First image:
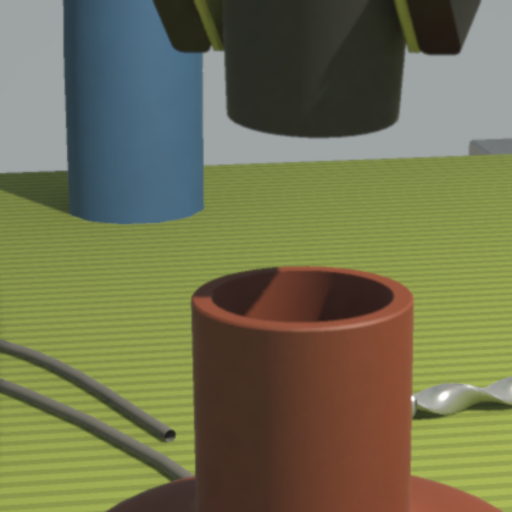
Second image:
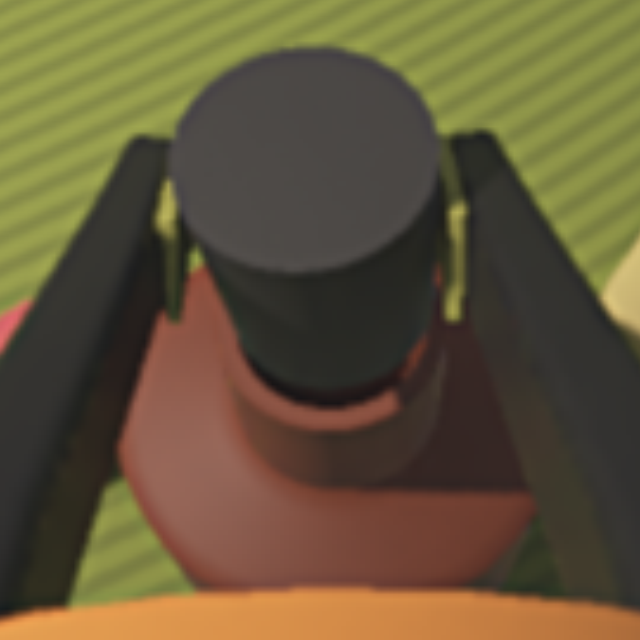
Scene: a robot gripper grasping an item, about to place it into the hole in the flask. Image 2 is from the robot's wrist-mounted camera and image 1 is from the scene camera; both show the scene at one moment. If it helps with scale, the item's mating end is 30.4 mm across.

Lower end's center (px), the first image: [312, 113]
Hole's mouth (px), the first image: [302, 295]
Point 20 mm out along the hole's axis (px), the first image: [302, 177]
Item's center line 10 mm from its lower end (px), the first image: [314, 54]
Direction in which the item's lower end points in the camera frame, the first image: [-0.02, 0.92, 0.39]
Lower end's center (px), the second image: [331, 297]
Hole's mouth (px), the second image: [331, 322]
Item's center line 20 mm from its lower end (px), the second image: [317, 228]
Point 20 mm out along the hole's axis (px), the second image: [327, 274]
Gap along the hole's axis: 29 mm
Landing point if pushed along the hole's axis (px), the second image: [337, 364]
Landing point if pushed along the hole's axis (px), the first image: [313, 283]
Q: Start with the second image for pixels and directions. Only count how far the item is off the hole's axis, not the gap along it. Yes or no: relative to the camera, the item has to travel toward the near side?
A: No
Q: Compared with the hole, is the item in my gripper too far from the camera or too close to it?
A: It's too close to the camera.
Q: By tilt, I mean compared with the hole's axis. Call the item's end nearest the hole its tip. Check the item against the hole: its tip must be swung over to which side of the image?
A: Left
